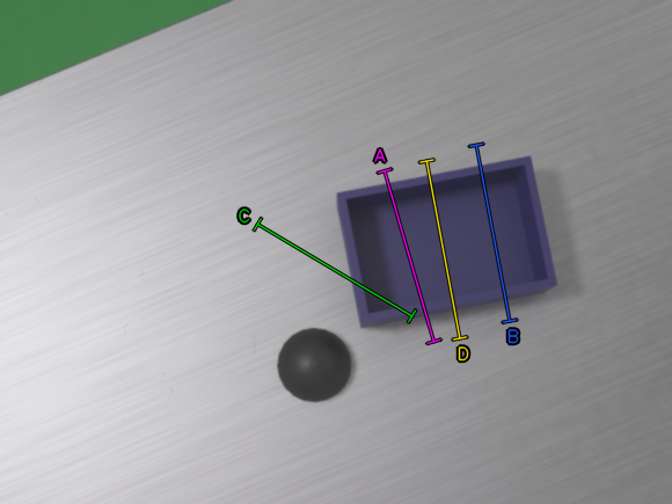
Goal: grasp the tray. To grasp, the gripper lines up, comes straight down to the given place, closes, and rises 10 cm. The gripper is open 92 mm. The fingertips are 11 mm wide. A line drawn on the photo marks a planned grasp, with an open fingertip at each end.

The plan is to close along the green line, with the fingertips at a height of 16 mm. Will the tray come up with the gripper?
No.
